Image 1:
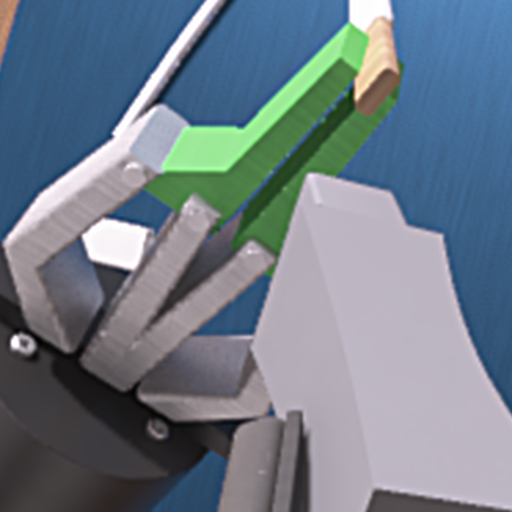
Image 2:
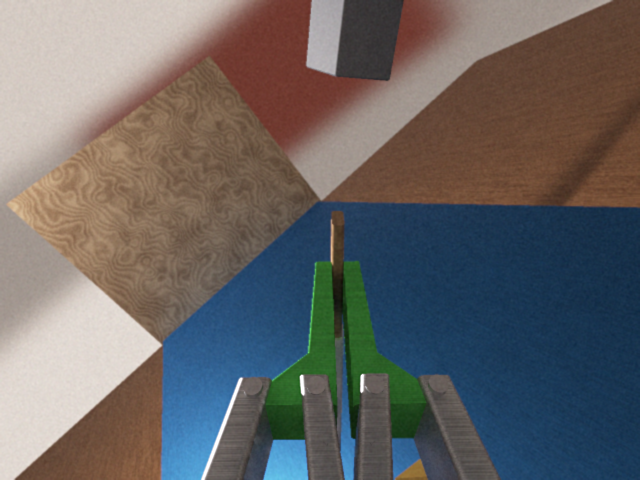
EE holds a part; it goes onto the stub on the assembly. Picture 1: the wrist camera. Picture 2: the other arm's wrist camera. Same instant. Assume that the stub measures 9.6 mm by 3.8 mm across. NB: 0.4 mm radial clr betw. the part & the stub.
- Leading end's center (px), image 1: (331, 241)
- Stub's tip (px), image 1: (377, 91)
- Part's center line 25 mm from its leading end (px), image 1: (356, 323)
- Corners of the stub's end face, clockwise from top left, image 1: (386, 64), (403, 78), (368, 118), (351, 105)
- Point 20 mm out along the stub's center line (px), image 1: (380, 124)
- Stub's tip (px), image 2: (337, 217)
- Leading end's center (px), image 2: (345, 73)
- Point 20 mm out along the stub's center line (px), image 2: (338, 156)
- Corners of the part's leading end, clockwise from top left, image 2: (305, 66), (353, 71), (391, 81), (335, 76)
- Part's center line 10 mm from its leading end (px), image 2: (352, 23)
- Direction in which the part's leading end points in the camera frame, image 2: [-0.11, 0.88, 0.46]
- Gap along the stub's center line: 44 mm
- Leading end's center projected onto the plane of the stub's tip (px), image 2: (342, 239)
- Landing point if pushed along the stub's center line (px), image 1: (335, 147)
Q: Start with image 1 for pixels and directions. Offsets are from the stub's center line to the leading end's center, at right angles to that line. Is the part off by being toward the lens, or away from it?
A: Away from the lens, 10 mm.
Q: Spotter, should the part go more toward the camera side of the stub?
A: Yes
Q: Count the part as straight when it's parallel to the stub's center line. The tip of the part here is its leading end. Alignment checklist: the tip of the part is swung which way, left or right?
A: left
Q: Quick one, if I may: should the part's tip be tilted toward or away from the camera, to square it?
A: Away
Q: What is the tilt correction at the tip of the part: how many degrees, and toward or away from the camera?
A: 2° away from the camera
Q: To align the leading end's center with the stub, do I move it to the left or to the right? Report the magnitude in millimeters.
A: 8 mm right
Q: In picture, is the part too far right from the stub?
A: No
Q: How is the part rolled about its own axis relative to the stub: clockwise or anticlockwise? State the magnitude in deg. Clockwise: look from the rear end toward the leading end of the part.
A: 21 degrees anticlockwise
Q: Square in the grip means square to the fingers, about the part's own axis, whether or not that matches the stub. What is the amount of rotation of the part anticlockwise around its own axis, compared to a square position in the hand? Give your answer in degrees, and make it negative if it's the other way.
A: -21
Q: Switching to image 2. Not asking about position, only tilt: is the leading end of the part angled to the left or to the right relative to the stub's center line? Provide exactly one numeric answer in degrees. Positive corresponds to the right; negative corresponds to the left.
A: -7
